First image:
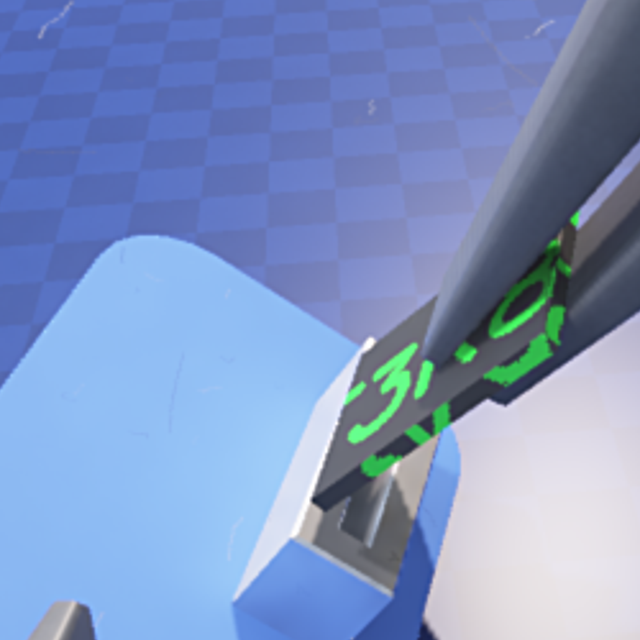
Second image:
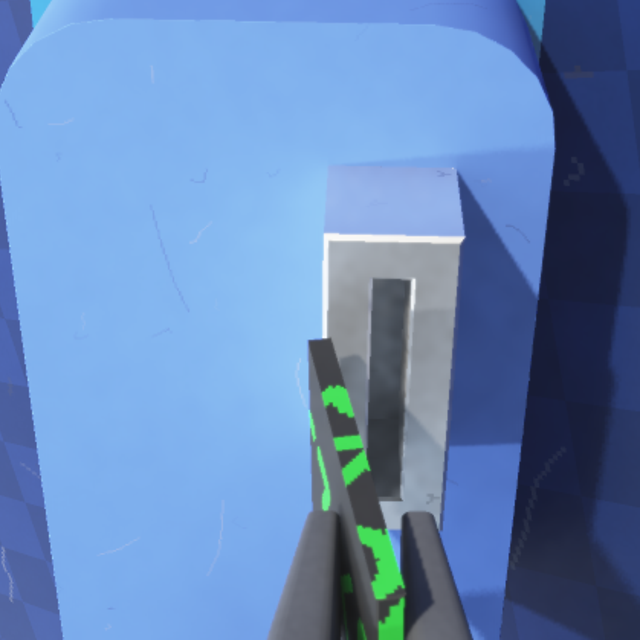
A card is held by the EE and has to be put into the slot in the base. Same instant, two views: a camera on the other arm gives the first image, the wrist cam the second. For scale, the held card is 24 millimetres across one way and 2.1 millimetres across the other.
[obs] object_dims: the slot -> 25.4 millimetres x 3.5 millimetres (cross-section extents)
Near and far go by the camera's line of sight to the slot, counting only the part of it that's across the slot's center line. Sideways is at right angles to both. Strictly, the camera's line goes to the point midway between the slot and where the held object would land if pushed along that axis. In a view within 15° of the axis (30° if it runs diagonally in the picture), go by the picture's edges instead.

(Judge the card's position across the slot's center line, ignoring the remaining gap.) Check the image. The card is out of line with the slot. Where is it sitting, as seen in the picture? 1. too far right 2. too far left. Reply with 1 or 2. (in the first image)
2
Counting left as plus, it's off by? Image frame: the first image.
5.0 mm
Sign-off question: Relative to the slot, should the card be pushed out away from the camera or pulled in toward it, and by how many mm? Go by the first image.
Out away from the camera, 4.8 mm
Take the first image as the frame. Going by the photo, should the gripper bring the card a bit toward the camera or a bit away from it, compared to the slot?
A bit away from the camera, 4.8 mm.
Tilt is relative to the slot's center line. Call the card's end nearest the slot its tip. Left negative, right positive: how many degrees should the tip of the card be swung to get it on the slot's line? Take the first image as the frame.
10°
